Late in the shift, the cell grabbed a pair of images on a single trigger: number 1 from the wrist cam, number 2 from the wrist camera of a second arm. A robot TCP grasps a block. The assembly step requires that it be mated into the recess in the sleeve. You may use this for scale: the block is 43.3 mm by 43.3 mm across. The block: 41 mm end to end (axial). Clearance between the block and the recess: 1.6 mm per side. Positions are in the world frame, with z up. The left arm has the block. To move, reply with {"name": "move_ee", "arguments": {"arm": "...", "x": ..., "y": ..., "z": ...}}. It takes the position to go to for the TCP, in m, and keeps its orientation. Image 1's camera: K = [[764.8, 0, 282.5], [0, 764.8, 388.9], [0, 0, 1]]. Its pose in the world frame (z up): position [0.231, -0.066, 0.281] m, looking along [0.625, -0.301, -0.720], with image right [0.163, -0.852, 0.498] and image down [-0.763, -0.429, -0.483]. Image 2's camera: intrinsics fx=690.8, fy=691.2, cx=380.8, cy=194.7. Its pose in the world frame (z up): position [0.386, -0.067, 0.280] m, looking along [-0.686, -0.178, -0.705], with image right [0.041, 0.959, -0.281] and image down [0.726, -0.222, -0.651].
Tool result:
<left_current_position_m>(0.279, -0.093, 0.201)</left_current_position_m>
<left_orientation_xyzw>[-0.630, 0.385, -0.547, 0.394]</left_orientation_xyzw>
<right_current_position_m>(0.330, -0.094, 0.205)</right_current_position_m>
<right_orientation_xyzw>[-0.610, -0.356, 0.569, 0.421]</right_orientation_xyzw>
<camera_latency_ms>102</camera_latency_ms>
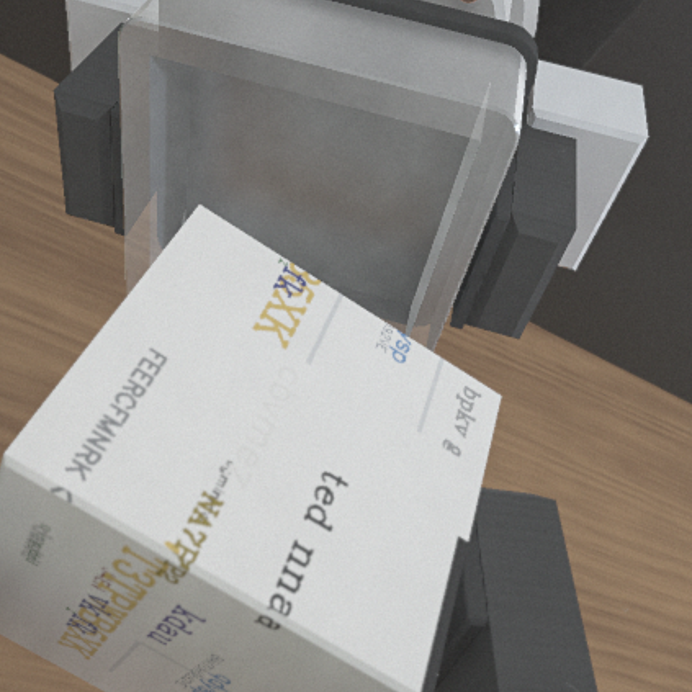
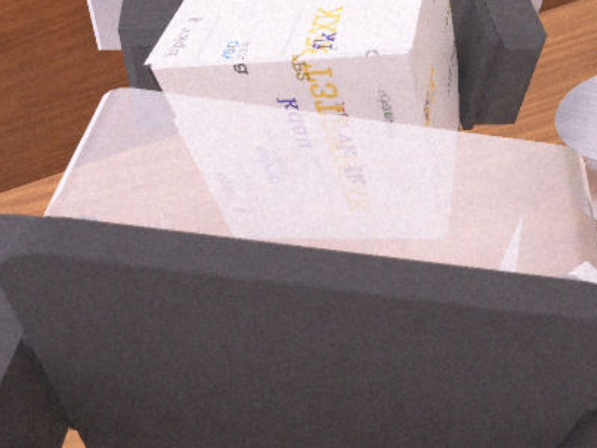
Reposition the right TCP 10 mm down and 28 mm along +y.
{"name": "move_ee", "arguments": {"arm": "right", "x": 0.330, "y": -0.066, "z": 0.195}}
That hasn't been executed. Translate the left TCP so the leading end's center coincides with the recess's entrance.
{"name": "move_ee", "arguments": {"arm": "left", "x": 0.305, "y": -0.087, "z": 0.205}}
